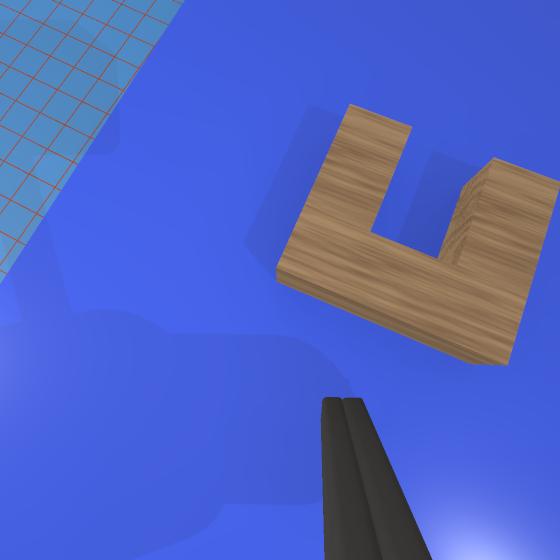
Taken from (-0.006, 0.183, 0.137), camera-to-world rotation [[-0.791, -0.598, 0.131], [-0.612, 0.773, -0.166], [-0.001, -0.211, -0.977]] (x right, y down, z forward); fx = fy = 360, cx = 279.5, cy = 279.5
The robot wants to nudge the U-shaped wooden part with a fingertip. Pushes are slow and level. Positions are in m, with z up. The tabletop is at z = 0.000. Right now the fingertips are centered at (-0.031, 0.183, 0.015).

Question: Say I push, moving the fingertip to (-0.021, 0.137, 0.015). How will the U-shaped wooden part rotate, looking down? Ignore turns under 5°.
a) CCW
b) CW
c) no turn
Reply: c

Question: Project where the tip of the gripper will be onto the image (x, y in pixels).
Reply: (395, 279)

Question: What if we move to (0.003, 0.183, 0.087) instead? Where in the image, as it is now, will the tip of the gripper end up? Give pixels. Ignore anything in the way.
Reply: (231, 323)
